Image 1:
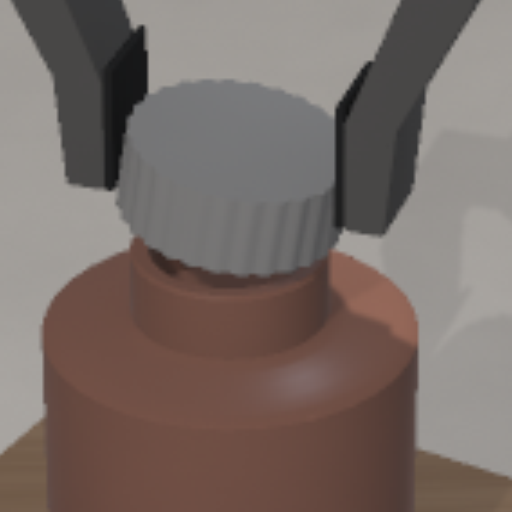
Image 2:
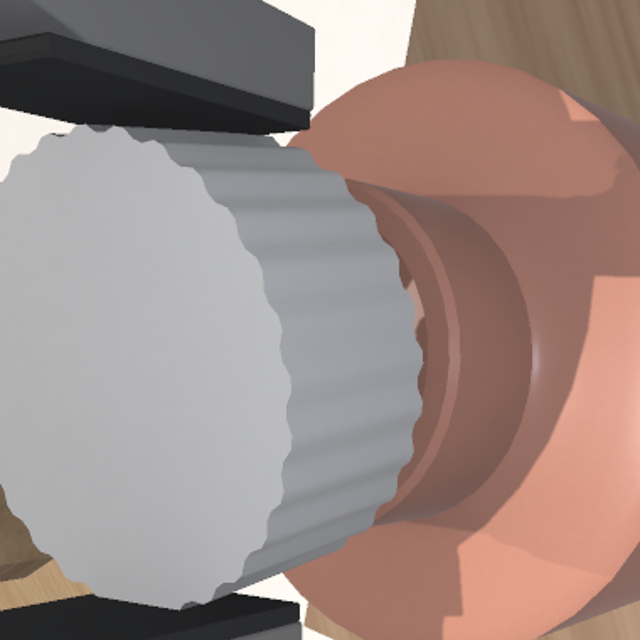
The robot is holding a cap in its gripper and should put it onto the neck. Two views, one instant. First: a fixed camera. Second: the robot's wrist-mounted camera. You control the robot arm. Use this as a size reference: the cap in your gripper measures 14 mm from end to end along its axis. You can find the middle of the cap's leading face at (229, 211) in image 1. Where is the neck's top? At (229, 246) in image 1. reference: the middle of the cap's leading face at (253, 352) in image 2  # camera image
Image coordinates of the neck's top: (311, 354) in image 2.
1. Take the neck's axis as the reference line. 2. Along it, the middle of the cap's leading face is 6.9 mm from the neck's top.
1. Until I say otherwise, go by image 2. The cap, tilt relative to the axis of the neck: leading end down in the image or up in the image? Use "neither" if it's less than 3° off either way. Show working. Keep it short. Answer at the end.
Leading end at (253, 352)
10 mm back along its center line: (155, 368)
If it were straight, that would be at (155, 349)
The difference has a component of 19.3 px down in the image
At about 12.35 px/mm, that's 19.3 / 12.35 = 1.6 mm
Its back end leans asin(1.6 / 10) = 9° that way, so its leading end points up in the image
So: up
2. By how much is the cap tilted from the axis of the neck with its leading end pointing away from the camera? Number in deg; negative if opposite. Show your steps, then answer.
If it were straight, the cap would be seen about 48° from end-on
It's seen about 48° from end-on
Its back end leans 48 - 48 = 0°
So: 0
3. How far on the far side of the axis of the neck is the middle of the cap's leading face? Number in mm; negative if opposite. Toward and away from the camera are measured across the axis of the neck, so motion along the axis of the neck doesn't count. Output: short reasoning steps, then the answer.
Image 2: leading end at (253, 352), neck at (311, 354)
Image 1: leading end at (229, 211), neck at (229, 246)
Let g be the gap along the axis, d the offset away from image 2's camera, and s the offset downward in image 2
s ≈ 0.0 mm
In image 2 it looks 5.0 mm out along the axis: 0.71 g + 0.71 d = 5.0
In image 1 it looks 5.9 mm out along the axis: 0.87 g - 0.47 d - 0.17 s = 5.9
Solving: g = 6.9 mm, d = 0.2 mm
So: 0.2
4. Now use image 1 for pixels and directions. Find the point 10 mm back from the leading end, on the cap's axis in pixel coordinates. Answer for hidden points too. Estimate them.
(237, 161)
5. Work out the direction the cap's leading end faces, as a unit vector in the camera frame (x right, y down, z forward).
[-0.14, 0.80, 0.58]
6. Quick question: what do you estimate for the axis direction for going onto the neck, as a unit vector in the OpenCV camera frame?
[0.01, 0.84, 0.54]
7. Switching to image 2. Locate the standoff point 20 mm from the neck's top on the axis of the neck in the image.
(121, 348)
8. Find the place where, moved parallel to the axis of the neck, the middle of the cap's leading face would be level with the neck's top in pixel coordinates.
(310, 354)
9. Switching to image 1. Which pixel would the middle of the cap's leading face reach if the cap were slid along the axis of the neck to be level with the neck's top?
(229, 246)
